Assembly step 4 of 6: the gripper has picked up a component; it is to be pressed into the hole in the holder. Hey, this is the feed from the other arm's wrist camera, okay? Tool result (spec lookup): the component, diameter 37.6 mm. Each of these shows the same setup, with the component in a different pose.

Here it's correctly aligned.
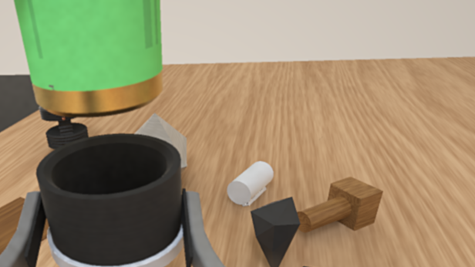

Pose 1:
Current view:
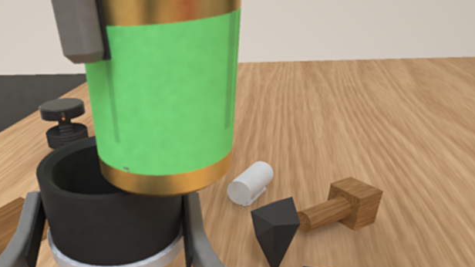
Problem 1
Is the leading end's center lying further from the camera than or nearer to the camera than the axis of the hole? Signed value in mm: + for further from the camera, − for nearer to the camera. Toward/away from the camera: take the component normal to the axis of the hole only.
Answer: -14.6

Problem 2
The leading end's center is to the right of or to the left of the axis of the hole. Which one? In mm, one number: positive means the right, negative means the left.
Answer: 17.4

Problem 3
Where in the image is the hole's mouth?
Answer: [108, 161]

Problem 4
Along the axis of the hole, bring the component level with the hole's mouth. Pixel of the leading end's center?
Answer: [165, 177]

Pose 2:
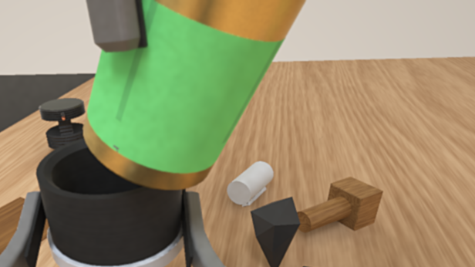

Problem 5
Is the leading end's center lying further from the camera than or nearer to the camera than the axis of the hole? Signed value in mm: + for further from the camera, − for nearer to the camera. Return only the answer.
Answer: -14.6

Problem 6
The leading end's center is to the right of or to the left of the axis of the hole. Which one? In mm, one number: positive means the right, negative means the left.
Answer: 12.0

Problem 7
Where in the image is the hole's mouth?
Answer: [108, 161]

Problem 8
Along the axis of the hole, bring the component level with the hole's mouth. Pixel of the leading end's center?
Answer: [148, 178]

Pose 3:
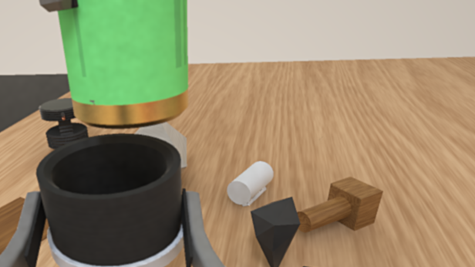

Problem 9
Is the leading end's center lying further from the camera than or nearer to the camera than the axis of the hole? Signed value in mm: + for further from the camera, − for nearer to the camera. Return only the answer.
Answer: 8.7

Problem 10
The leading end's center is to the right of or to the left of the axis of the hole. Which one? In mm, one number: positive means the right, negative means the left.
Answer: 9.2

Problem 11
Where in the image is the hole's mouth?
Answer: [108, 161]

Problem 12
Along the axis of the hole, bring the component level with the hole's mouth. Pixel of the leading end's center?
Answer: [134, 147]

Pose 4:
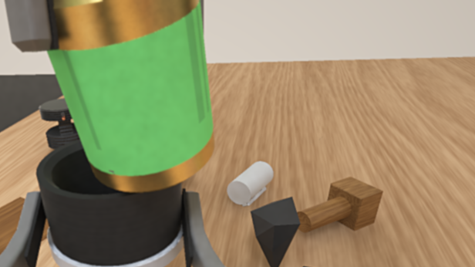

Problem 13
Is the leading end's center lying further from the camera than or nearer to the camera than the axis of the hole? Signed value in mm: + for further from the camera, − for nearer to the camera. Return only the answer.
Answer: -8.6

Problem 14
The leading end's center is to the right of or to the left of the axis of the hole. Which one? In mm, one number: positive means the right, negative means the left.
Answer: 14.2

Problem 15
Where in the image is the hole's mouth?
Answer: [108, 161]

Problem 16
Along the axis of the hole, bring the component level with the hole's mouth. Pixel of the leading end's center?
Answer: [153, 169]

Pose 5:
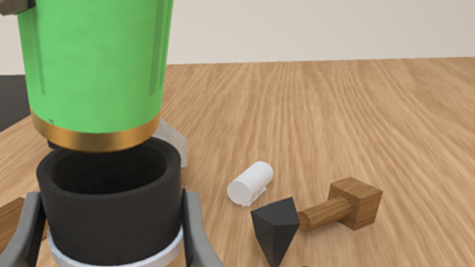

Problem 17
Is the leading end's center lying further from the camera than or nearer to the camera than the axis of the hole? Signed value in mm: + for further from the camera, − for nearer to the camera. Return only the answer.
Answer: -3.1

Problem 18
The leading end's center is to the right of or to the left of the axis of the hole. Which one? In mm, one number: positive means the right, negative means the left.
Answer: -2.1

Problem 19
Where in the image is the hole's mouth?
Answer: [108, 161]

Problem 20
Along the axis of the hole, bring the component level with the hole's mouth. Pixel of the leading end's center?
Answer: [102, 166]

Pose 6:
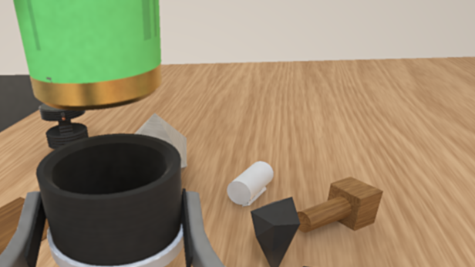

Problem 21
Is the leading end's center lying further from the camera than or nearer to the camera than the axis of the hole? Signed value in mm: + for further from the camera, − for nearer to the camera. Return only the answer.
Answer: 0.3

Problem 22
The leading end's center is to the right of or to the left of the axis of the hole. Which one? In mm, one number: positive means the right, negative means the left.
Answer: -0.2

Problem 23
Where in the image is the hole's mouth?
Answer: [108, 161]

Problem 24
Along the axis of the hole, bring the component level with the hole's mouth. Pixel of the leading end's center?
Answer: [108, 160]

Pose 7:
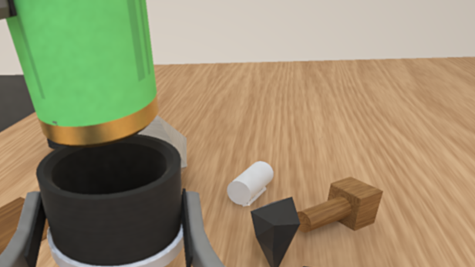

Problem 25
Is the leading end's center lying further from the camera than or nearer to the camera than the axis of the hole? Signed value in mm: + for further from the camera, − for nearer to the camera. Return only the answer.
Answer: 3.9

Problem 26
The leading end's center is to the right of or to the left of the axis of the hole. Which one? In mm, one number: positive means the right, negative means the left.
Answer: -0.7

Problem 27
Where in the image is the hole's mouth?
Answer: [108, 161]

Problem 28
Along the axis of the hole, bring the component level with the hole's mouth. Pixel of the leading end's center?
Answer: [105, 156]
